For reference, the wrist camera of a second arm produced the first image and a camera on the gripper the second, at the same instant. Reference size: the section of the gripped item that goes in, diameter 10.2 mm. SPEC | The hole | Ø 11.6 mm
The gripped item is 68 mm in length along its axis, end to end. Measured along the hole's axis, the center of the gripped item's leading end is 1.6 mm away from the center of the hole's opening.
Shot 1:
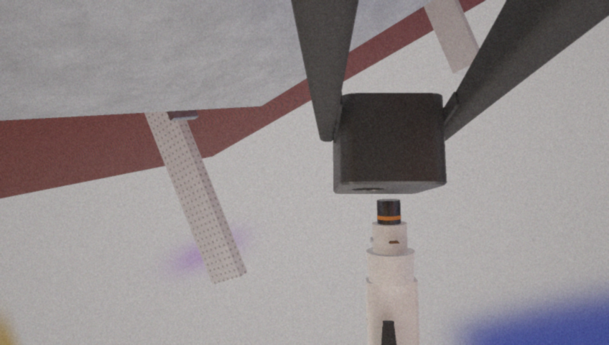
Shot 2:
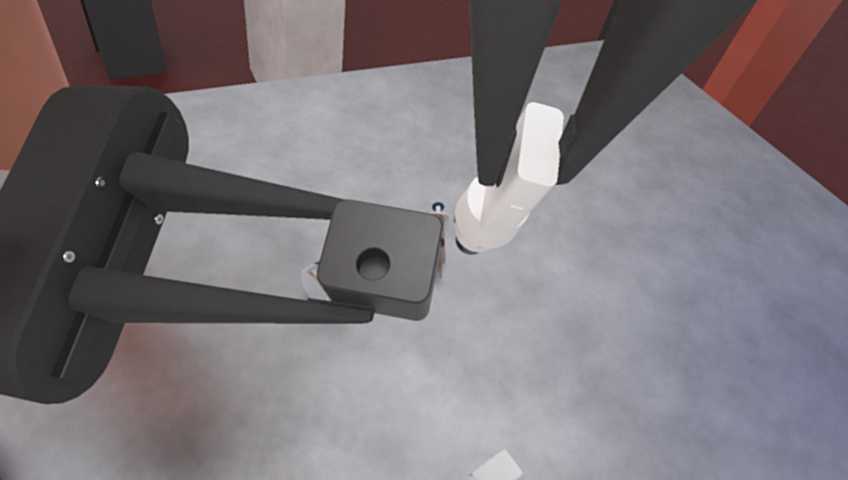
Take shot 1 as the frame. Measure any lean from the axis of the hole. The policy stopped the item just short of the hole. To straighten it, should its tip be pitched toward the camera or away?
Its tip should be pitched away from the camera.

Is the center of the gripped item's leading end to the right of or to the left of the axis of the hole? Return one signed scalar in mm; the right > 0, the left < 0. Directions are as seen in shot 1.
8

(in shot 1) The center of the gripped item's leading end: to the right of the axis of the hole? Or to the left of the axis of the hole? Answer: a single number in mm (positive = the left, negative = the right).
-8

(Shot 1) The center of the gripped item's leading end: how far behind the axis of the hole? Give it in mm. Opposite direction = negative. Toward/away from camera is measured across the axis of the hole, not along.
34

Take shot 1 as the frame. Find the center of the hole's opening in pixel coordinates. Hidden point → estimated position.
[368, 189]

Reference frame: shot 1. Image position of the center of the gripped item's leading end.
[388, 199]

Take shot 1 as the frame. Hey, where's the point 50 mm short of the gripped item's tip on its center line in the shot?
[392, 313]

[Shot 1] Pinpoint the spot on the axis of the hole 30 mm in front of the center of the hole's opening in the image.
[370, 276]

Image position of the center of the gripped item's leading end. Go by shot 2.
[469, 241]

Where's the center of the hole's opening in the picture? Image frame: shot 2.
[373, 263]

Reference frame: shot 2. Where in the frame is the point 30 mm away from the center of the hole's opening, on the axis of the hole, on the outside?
[364, 232]

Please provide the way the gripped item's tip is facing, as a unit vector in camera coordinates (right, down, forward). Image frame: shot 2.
[-0.18, 0.35, 0.92]

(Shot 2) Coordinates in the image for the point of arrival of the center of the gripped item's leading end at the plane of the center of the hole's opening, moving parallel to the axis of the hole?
[468, 243]

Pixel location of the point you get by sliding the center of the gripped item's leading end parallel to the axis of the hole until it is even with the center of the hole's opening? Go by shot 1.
[388, 196]
